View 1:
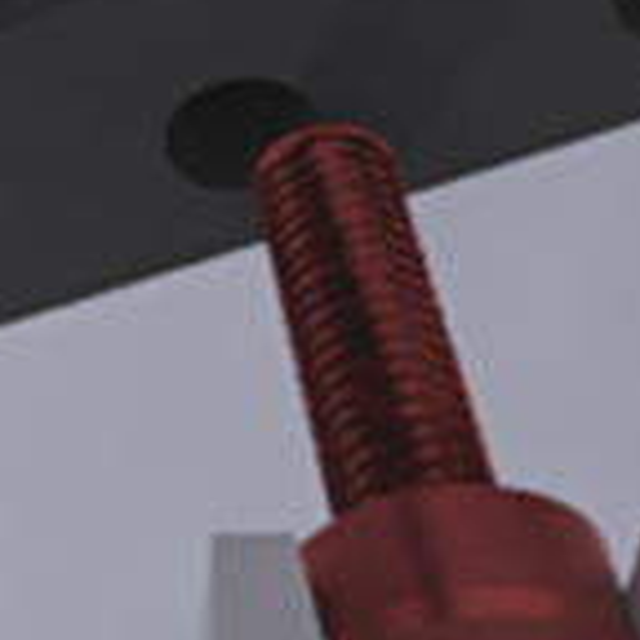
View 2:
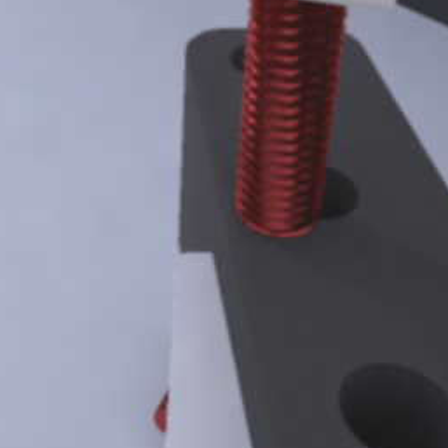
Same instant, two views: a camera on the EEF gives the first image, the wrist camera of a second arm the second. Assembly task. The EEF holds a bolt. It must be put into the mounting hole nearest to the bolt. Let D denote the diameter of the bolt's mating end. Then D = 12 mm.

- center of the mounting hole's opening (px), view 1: [241, 135]
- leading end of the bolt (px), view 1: [321, 171]
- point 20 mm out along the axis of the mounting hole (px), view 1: [282, 321]
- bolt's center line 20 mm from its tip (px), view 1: [373, 358]
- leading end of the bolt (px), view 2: [276, 211]
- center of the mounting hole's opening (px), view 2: [314, 190]
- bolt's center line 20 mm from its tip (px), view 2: [288, 95]
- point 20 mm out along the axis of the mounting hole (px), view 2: [329, 75]
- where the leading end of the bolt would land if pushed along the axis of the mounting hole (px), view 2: [276, 212]
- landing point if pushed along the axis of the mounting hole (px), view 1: [321, 169]

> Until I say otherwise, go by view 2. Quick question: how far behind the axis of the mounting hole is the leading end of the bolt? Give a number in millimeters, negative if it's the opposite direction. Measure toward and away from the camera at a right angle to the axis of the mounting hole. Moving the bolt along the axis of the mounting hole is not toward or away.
-6.4

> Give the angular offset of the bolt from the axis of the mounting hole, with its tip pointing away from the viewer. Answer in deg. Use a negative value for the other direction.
0.7

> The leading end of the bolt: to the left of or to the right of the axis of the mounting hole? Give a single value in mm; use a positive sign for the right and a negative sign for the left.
-4.8

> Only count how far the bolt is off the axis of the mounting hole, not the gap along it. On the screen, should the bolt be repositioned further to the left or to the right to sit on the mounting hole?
It should be repositioned further to the right.
